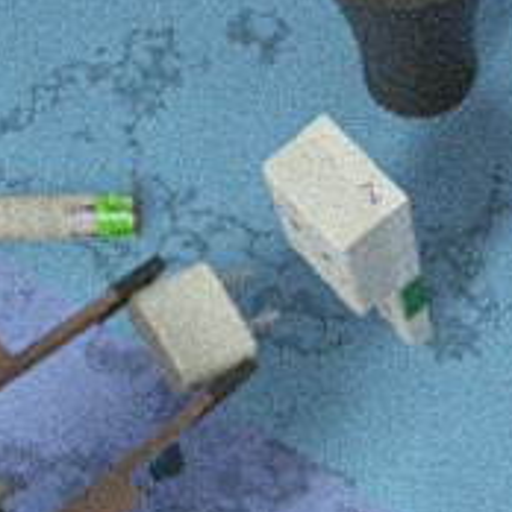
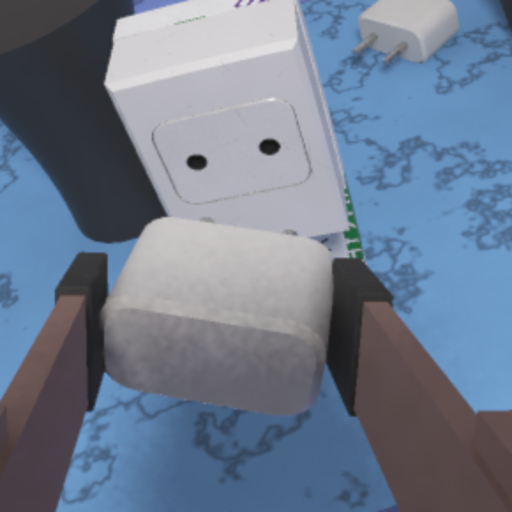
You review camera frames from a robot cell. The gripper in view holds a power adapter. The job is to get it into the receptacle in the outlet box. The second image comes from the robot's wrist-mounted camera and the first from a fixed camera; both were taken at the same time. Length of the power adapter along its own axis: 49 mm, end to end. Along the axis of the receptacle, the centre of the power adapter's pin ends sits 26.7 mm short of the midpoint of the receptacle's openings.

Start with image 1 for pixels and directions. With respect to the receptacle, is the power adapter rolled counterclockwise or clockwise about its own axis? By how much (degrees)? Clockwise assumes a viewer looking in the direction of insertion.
clockwise, 19°
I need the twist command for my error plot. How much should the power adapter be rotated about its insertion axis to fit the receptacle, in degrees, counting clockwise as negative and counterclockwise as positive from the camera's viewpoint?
19°
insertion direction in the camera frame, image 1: [0.74, -0.65, 0.16]
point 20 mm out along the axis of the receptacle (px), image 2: (232, 209)
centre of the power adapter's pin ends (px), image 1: (264, 291)
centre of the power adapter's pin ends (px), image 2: (248, 230)
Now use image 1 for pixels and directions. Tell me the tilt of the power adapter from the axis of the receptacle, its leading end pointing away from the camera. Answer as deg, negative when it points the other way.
15
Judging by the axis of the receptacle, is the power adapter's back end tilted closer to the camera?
yes
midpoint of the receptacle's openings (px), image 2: (232, 154)
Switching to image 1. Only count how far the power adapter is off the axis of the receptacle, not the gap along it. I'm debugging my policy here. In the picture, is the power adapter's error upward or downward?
Downward
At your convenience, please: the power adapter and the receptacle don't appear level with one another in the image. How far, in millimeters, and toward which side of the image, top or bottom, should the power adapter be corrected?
Toward the top, 4 mm
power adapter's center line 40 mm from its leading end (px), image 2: (216, 332)
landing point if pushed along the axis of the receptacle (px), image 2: (248, 155)
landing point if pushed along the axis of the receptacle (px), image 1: (317, 249)
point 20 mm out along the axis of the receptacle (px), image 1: (271, 273)
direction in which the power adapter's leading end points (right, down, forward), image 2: [0.19, -0.55, 0.81]
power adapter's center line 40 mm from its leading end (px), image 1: (176, 336)
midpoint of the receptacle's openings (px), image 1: (311, 241)
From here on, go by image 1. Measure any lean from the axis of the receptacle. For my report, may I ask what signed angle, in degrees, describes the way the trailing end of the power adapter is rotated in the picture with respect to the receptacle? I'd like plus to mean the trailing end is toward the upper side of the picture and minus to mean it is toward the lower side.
+11°
